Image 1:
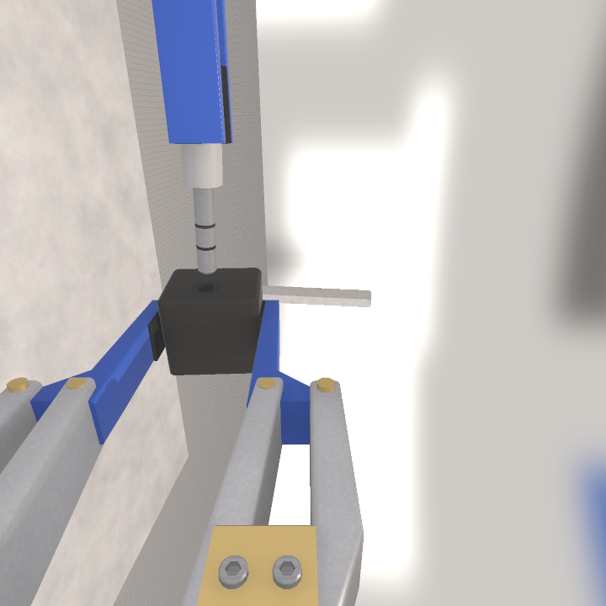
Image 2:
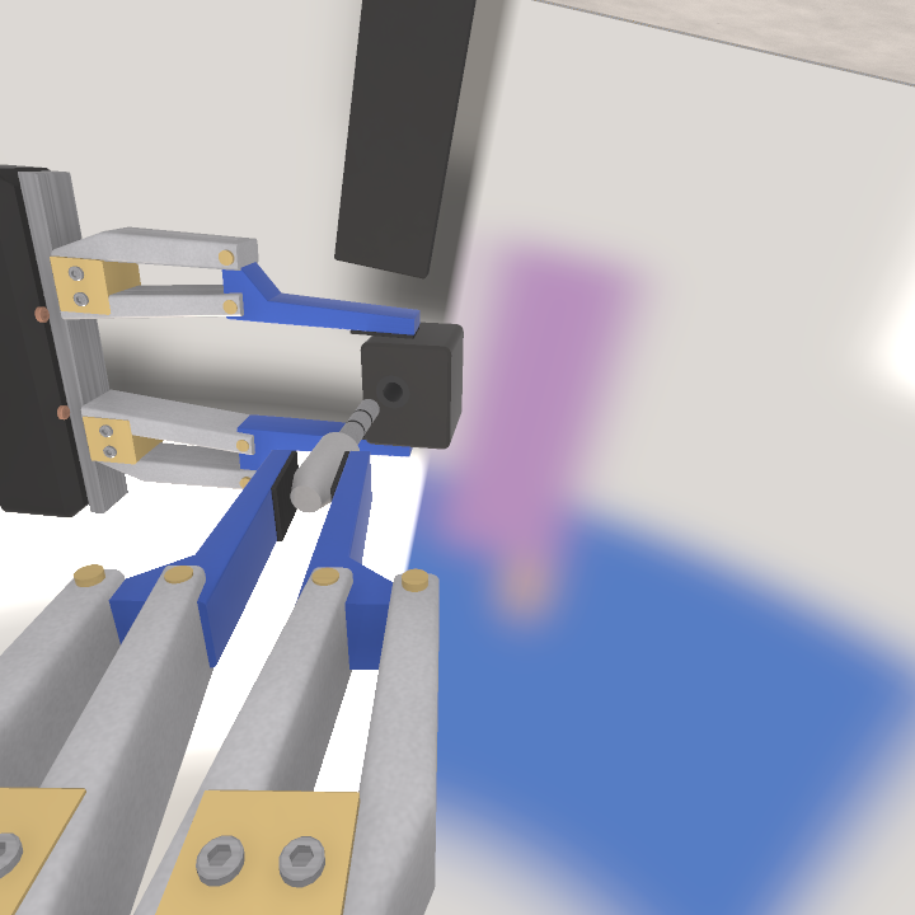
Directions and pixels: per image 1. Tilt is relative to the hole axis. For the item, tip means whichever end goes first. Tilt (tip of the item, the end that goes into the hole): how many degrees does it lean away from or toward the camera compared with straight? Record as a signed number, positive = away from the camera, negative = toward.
2°
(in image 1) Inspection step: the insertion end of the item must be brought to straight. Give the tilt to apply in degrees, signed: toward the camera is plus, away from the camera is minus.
2°
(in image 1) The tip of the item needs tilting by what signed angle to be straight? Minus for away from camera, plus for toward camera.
+2°
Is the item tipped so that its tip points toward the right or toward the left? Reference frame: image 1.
Its tip points toward the left.
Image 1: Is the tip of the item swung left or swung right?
It's swung left.
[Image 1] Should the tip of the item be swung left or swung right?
It should be swung right.
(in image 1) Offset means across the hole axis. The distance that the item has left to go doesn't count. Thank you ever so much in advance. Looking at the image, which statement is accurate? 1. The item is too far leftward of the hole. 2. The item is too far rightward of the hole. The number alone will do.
2
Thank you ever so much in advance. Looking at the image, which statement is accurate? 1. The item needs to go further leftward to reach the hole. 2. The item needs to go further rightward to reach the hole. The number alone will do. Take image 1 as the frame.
1
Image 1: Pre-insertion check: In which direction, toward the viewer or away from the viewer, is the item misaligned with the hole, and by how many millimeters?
Toward the viewer, 5.5 mm
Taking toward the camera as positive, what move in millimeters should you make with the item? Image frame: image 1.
-5.5 mm
